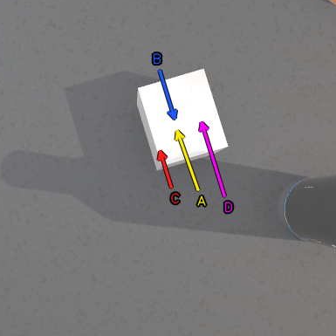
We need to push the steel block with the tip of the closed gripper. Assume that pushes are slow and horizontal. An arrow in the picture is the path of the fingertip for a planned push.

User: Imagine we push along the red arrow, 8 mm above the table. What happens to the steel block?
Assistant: It slides, and turns clockwise by about 15° (seen from above).
